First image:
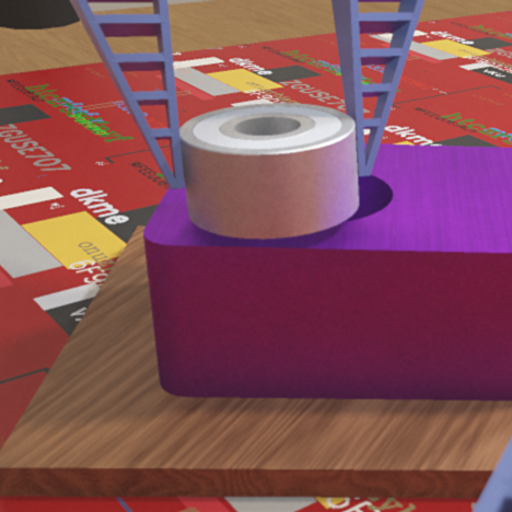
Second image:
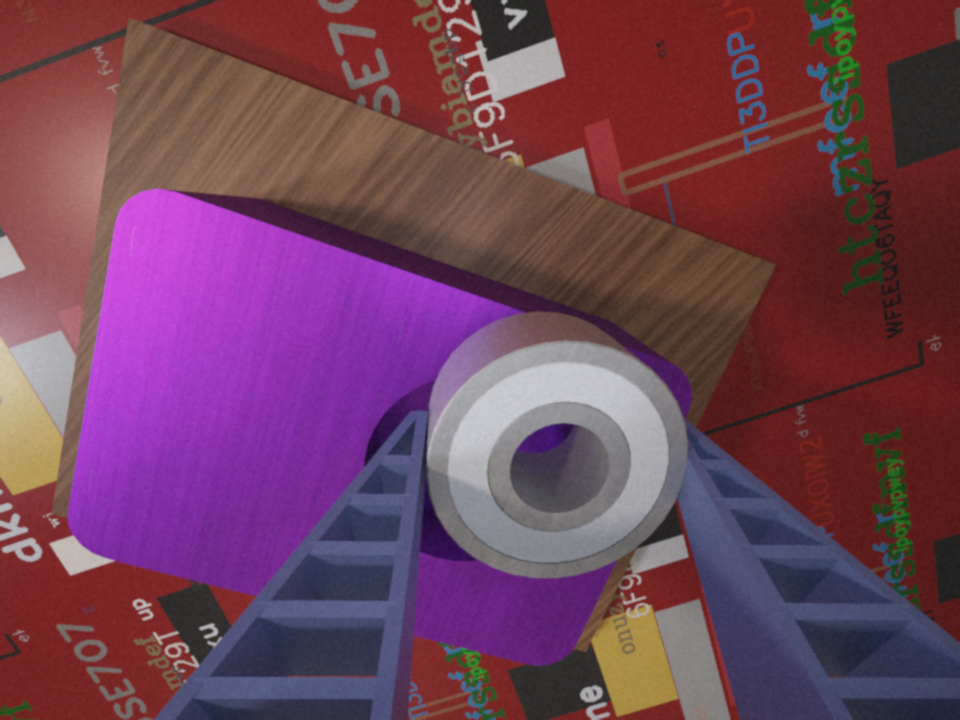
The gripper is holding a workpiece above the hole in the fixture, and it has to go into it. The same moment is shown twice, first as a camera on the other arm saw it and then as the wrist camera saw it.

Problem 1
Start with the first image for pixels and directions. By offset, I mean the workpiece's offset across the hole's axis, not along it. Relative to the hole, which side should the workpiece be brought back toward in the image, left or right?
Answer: Right
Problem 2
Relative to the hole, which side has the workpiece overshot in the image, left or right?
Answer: Left
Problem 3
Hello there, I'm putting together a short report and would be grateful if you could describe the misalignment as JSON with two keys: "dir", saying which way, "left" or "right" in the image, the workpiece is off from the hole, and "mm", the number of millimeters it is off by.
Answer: {"dir": "left", "mm": 10.2}
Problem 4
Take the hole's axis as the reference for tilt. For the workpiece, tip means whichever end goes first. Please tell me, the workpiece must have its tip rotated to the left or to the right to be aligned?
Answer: To the left.
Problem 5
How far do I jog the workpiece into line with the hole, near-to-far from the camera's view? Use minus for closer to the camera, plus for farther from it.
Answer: +16.6 mm
